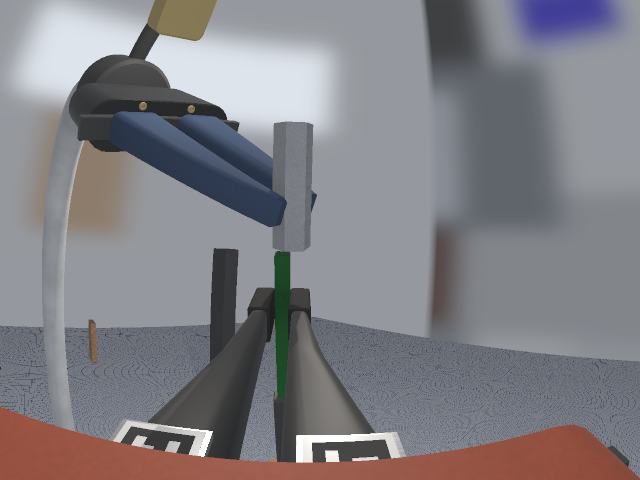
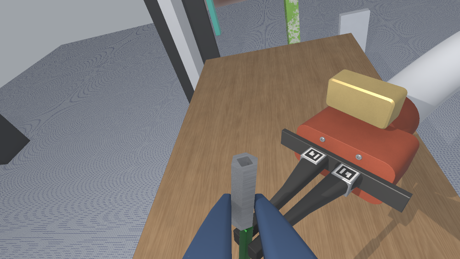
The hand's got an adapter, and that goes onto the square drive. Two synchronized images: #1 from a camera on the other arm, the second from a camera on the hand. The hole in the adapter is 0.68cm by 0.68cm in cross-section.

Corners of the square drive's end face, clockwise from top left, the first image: x=276, y=251, x=289, y=251, x=288, y=254, x=275, y=254
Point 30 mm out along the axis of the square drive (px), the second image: x=248, y=192

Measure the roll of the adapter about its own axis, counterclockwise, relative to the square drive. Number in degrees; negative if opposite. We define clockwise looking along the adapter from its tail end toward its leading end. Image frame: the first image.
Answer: -19
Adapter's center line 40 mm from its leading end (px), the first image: x=293, y=146
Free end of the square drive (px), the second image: x=246, y=225

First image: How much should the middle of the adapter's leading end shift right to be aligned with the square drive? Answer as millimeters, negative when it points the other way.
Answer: -3.6

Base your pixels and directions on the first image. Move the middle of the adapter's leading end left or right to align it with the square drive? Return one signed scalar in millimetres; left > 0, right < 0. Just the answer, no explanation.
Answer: 3.6
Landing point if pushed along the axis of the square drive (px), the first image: x=291, y=252
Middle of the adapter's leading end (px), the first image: x=291, y=247
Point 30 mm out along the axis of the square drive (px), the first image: x=283, y=177
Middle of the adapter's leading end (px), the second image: x=242, y=220
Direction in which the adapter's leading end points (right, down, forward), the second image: [0.00, 0.84, 0.54]
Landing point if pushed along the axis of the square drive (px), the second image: x=242, y=222
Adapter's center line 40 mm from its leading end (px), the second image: x=244, y=174
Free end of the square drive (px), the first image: x=282, y=252

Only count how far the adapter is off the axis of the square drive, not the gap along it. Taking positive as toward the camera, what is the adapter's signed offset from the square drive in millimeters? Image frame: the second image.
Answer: -2.0 mm

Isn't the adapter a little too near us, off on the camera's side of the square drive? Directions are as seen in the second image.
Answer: No
